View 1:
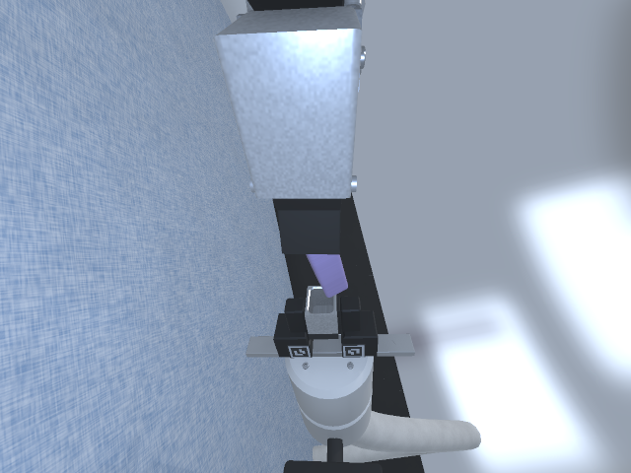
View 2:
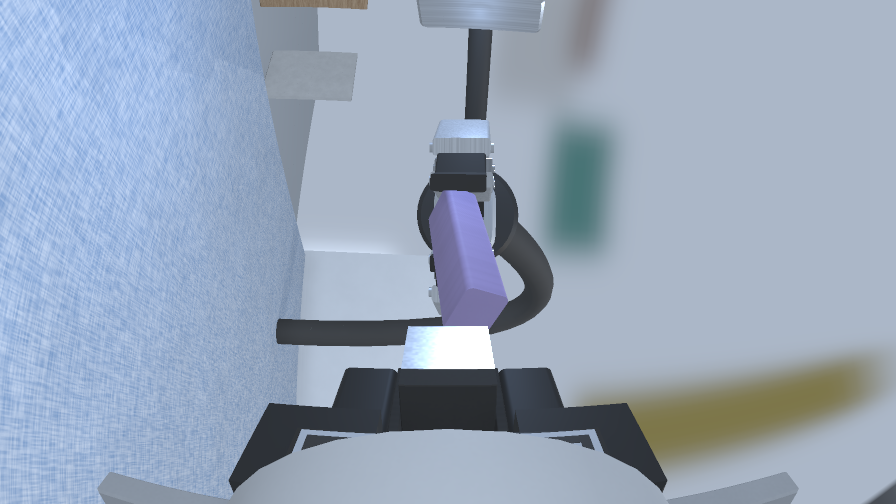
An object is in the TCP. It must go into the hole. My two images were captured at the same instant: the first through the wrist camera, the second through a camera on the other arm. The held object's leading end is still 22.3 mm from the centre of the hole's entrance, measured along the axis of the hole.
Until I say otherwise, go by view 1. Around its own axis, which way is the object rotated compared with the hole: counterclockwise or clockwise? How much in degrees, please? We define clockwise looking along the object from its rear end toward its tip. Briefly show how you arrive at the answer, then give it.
Across its tip, its midline runs from (320, 285) to (341, 274)
Matched to the hole, that would run from (319, 281) to (343, 278)
So it's rolled about 24° counterclockwise
So: counterclockwise, 24 degrees
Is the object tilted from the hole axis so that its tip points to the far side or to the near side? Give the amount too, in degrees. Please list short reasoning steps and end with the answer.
If it were straight, the object would be seen about 45° from end-on
It's seen about 28° from end-on
Its rear end leans 45 - 28 = 17° to the near side, so its tip points to the far side
So: far side, 17 degrees
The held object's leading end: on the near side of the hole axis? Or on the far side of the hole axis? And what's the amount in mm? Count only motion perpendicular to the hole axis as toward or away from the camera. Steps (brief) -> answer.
View 1: tip at (331, 279), hole at (321, 299)
View 2: tip at (475, 315), hole at (448, 368)
Let g be the gap along the axis, d the offset away from view 1's camera, and s the offset to the right in view 1
s ≈ 7.8 mm
In view 1 it looks 10.4 mm out along the axis: 0.66 g + 0.75 d - 0.03 s = 10.4
In view 2 it looks 16.1 mm out along the axis: 0.54 g - 0.83 d - 0.09 s = 16.1
Solving: g = 22.5 mm, d = -5.6 mm
So: near side, 5.6 mm
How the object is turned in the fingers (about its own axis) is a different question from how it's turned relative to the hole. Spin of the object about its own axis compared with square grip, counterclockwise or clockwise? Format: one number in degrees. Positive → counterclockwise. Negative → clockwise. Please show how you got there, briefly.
Across its tip, its midline runs from (320, 285) to (341, 274)
Square in the fingers, that would run from (319, 281) to (343, 278)
So it's rolled about 21° counterclockwise
So: 21
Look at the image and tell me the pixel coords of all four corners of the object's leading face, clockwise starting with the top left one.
(314, 272), (334, 262), (349, 287), (327, 298)
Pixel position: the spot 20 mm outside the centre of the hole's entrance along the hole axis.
(318, 277)
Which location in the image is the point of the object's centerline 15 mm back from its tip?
(326, 267)
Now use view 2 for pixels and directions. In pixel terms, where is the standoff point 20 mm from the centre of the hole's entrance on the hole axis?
(448, 332)
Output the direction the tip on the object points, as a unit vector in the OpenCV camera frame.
[0.11, 0.59, -0.80]
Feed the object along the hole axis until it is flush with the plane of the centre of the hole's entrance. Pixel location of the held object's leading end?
(479, 353)
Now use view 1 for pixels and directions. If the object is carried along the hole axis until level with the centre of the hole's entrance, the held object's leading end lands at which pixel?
(333, 304)
